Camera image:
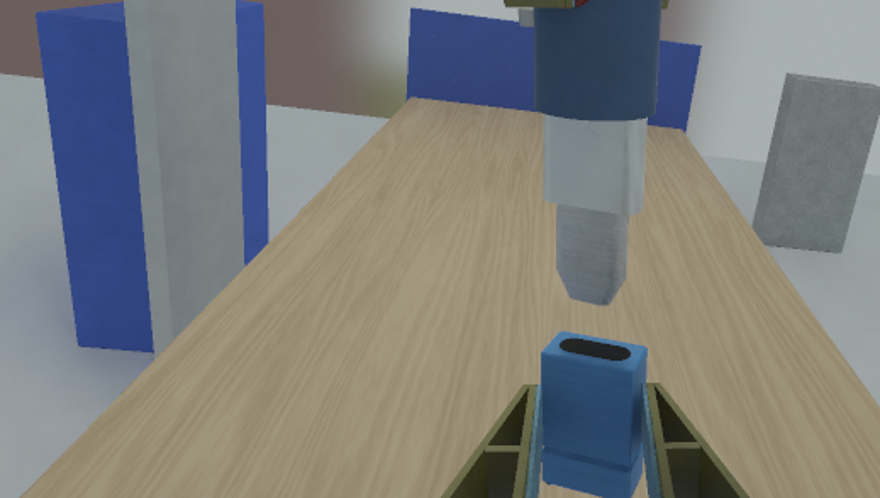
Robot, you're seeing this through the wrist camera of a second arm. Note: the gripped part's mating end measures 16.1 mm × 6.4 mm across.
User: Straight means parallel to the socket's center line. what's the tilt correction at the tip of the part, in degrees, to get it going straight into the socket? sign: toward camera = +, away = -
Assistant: +2°
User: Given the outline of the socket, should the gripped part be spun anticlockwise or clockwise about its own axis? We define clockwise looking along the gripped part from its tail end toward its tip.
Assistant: Anticlockwise
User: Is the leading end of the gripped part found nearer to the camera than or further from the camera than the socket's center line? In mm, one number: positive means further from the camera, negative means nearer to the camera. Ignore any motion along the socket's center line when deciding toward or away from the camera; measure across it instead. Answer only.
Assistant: 4
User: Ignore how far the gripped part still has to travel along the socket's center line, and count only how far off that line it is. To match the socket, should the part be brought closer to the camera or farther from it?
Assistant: Closer
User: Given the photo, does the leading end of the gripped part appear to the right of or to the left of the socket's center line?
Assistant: Left
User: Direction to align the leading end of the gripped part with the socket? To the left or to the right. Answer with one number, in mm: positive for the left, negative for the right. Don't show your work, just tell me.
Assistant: -1
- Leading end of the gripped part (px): (590, 298)
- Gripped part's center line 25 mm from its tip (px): (592, 191)
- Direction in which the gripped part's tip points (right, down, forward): [-0.02, 0.94, 0.33]
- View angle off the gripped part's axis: 63°
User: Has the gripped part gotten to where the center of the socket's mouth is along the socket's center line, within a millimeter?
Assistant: No
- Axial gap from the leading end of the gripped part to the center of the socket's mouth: 10 mm
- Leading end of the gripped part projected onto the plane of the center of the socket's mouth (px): (589, 340)
